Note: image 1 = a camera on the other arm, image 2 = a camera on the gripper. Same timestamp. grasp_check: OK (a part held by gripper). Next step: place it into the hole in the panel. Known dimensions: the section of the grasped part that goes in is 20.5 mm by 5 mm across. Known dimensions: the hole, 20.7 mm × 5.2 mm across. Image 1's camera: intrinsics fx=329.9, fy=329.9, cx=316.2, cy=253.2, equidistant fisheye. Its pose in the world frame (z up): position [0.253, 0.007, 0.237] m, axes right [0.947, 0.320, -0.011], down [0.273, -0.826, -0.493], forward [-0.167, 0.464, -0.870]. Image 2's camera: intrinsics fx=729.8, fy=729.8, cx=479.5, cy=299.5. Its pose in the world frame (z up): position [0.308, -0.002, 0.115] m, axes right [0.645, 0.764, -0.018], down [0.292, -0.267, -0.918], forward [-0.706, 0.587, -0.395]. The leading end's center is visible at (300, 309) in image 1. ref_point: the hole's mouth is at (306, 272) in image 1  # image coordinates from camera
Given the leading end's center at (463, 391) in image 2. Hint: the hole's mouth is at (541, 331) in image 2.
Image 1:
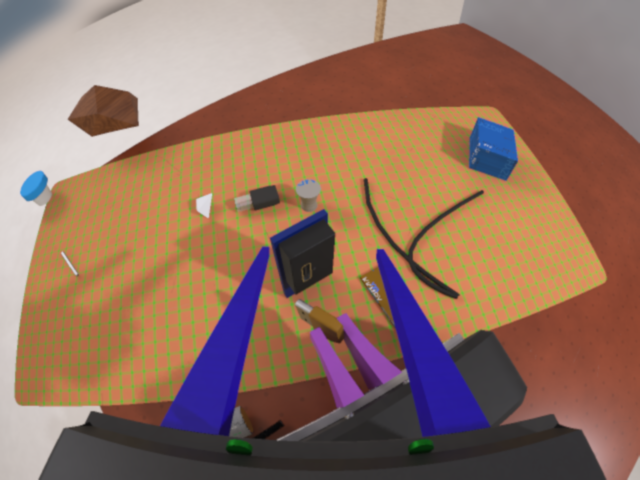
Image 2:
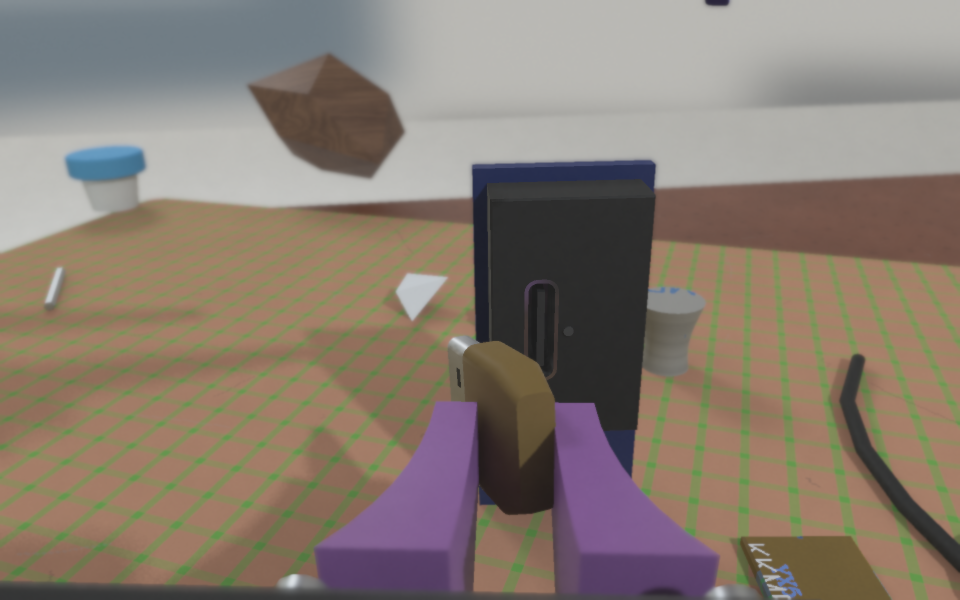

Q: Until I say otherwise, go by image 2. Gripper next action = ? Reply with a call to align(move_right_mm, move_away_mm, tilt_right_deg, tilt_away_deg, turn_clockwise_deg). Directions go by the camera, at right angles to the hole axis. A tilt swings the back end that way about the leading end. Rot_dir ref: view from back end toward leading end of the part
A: align(15.9, -1.1, -21, 10, 0)
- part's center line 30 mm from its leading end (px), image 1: (340, 334)
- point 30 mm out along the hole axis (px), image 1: (333, 310)
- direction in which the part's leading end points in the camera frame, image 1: [-0.78, -0.41, 0.47]
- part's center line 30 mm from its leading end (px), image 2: (536, 452)
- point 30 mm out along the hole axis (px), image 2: (561, 412)
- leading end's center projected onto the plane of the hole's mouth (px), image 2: (462, 347)
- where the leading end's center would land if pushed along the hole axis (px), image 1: (285, 287)
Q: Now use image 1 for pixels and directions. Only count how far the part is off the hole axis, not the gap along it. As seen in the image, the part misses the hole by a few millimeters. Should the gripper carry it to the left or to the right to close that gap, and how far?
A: To the right, 16.0 mm
